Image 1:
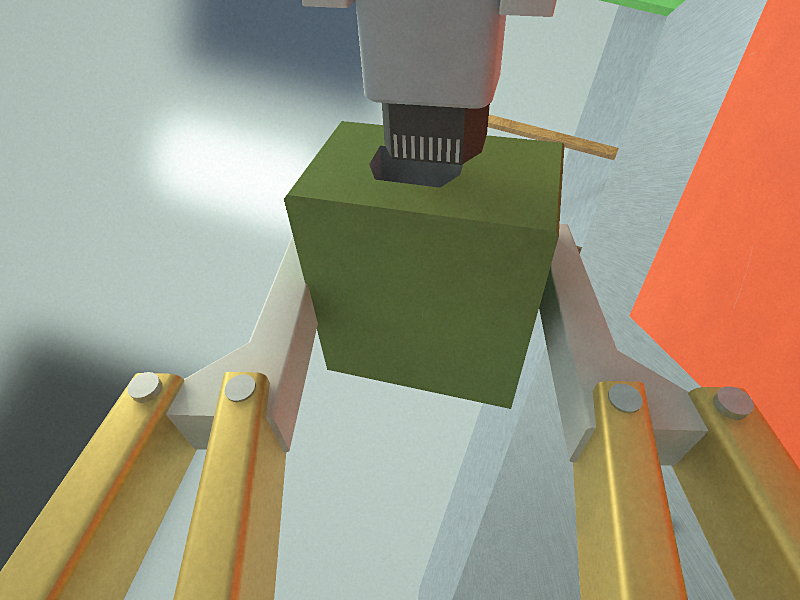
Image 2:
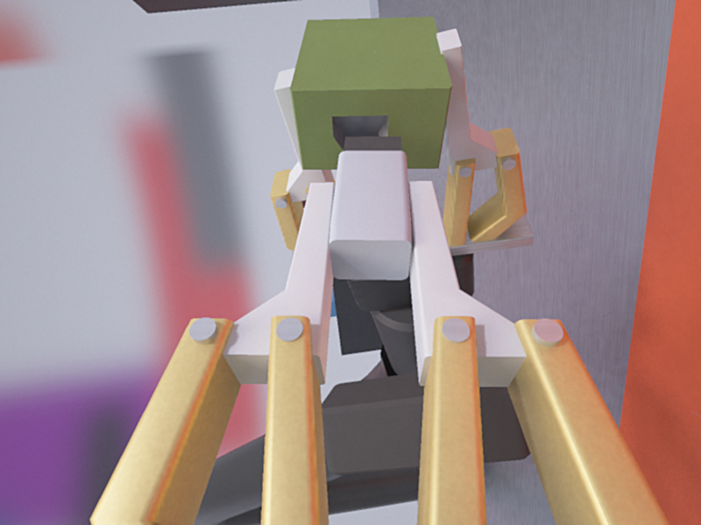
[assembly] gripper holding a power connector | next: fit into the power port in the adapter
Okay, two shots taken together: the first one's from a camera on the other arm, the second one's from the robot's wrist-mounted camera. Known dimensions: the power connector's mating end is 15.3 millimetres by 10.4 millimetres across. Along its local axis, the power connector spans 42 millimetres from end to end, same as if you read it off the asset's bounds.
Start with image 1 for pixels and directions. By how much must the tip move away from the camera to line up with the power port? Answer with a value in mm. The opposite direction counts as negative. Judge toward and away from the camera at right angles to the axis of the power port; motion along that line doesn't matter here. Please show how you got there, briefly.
Image 1: tip at (433, 146), power port at (415, 166)
Image 2: tip at (373, 152), power port at (360, 133)
Let g be the gap along the axis, d the offset away from image 1's camera, and s the offset to the right in image 1
s ≈ 3.0 mm
In image 1 it looks 2.9 mm out along the axis: 0.86 g + 0.52 d - 0.01 s = 2.9
In image 2 it looks 5.2 mm out along the axis: 0.53 g - 0.82 d - 0.22 s = 5.2
Solving: g = 5.6 mm, d = -3.6 mm
=> 3.6
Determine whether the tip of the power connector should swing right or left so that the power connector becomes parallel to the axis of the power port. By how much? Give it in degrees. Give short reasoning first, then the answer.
Tip at (433, 146)
10 mm back along its center line: (434, 79)
If it were straight, that would be at (434, 80)
The difference has a component of 0.9 px left
At about 7.14 px/mm, that's 0.9 / 7.14 = 0.1 mm
Its back end leans asin(0.1 / 10) = 1° that way, so its tip points right
=> left, 1 deg
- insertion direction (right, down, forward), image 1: [0.03, 0.68, 0.73]
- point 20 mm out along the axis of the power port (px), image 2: (359, 176)
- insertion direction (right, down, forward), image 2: [0.03, -0.76, 0.65]
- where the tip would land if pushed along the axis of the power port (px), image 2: (372, 141)
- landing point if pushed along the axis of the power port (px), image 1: (432, 177)
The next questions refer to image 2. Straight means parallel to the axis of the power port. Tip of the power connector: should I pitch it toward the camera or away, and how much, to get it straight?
Toward, 2°
